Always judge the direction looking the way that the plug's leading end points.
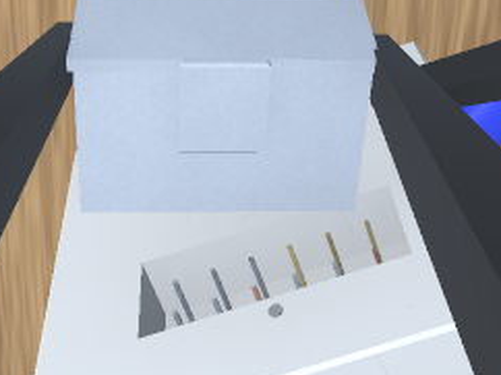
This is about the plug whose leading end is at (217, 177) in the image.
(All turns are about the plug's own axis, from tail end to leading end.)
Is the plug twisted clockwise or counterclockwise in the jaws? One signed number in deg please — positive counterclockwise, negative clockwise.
3

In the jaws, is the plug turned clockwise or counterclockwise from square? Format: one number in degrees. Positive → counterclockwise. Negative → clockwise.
3
